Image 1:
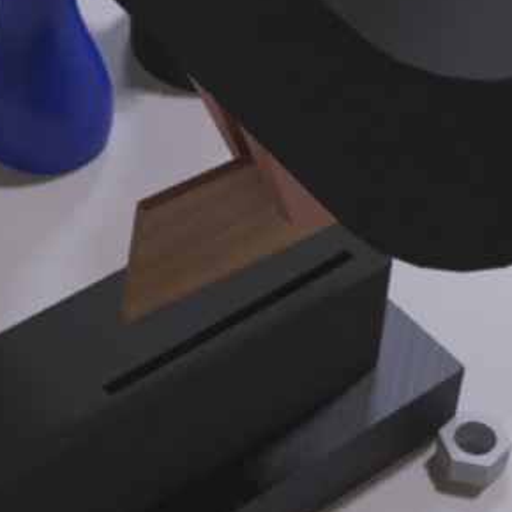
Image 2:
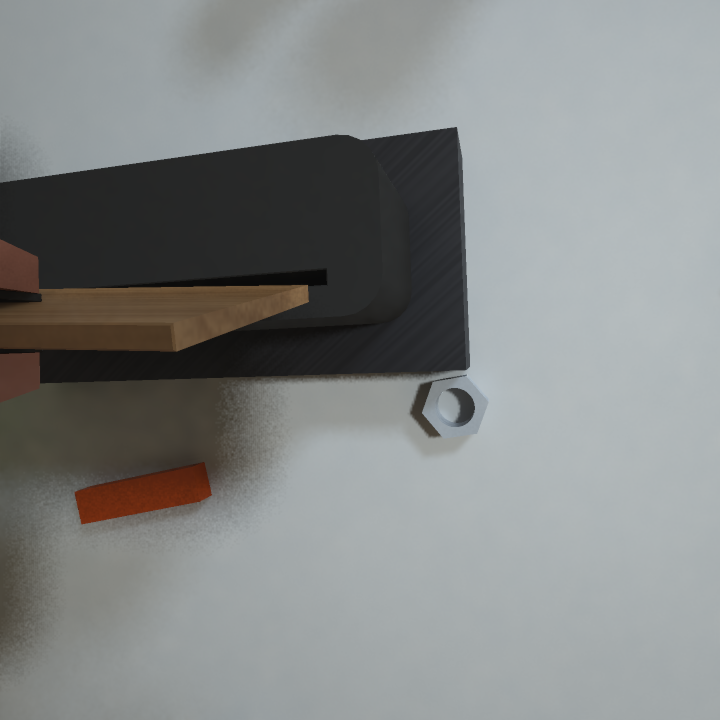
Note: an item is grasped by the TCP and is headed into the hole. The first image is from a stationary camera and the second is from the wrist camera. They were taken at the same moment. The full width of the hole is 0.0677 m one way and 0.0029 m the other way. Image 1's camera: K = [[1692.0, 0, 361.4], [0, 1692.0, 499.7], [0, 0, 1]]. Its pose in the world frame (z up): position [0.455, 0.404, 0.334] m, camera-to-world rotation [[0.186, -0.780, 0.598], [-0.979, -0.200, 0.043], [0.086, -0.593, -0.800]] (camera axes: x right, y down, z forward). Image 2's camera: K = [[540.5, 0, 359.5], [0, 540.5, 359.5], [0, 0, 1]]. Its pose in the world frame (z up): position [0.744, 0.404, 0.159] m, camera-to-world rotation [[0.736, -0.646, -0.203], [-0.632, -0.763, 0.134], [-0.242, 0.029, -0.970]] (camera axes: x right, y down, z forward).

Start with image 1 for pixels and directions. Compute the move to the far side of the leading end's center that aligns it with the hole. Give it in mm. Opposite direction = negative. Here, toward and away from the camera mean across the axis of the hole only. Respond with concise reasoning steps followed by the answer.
Image 1: leading end at (259, 253), hole at (233, 319)
Image 2: leading end at (118, 295), hole at (170, 288)
Let g be the gap along the axis, d the offset away from image 1's camera, and s the offset to the right in image 1
s ≈ 5.0 mm
In image 1 it looks 13.9 mm out along the axis: 0.68 g + 0.74 d - 0.01 s = 13.9
In image 2 it looks 7.9 mm out along the axis: 0.55 g - 0.39 d - 0.73 s = 7.9
Solving: g = 20.8 mm, d = -0.3 mm
Answer: 0.3
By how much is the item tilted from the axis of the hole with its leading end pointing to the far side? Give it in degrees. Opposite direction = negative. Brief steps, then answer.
If it were straight, the item would be seen about 45° from end-on
It's seen about 37° from end-on
Its tail end leans 45 - 37 = 8° to the near side, so its leading end points to the far side
Answer: 8
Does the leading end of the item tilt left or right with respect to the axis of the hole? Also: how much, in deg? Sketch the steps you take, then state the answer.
Leading end at (259, 253)
10 mm back along its center line: (267, 225)
If it were straight, that would be at (261, 218)
The difference has a component of 6.1 px right
At about 4.92 px/mm, that's 6.1 / 4.92 = 1.2 mm
Its tail end leans asin(1.2 / 10) = 7° that way, so its leading end points left
Answer: Left, 7 degrees
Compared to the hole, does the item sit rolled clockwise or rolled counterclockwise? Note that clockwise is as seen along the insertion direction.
Clockwise
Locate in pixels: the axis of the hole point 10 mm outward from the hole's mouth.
(234, 287)
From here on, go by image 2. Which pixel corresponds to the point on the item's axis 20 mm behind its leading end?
(20, 311)
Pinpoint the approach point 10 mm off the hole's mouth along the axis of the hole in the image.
(139, 283)
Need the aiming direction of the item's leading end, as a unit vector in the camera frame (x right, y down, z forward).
[0.23, -0.22, 0.95]
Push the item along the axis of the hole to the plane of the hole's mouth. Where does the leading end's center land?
(186, 304)
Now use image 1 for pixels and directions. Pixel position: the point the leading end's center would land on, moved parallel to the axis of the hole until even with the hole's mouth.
(256, 321)
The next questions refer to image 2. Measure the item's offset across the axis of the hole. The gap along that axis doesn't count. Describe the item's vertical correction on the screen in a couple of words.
Move it up
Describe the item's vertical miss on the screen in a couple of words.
Too far down
